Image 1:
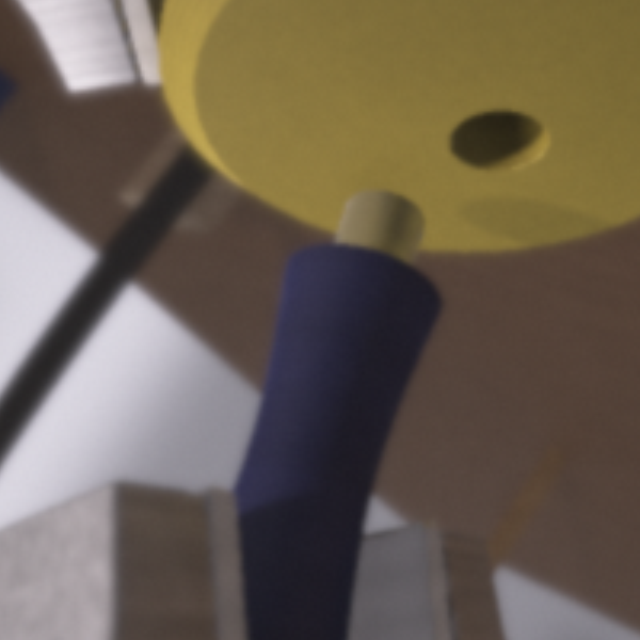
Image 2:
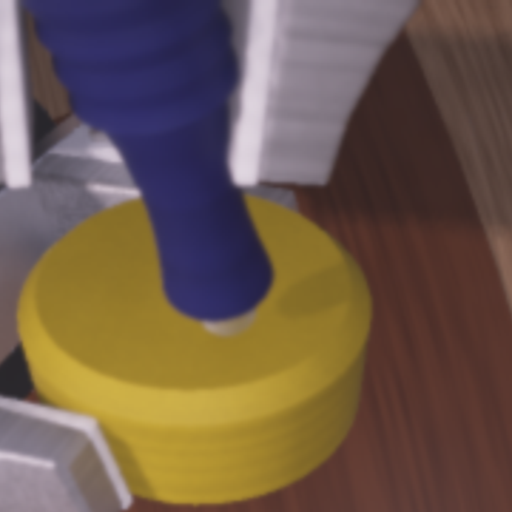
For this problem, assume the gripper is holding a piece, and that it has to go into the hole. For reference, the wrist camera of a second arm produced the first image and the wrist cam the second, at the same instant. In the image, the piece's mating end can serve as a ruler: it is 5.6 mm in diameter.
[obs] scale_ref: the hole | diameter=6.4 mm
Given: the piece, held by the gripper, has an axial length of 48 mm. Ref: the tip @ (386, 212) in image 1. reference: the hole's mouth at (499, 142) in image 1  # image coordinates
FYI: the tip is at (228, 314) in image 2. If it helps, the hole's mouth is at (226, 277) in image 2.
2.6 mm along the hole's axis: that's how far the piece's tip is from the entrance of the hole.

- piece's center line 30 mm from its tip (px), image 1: (264, 629)
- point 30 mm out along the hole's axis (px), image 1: (526, 583)
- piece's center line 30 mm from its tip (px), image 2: (159, 95)
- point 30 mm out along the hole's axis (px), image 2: (210, 32)
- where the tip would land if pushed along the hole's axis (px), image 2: (229, 332)
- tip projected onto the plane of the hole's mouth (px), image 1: (386, 183)
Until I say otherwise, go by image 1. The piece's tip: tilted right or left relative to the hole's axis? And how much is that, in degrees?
right, 15°
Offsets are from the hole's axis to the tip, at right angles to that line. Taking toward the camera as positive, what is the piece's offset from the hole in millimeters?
-4.4 mm
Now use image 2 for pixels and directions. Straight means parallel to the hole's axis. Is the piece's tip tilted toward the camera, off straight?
No.
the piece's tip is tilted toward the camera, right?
no
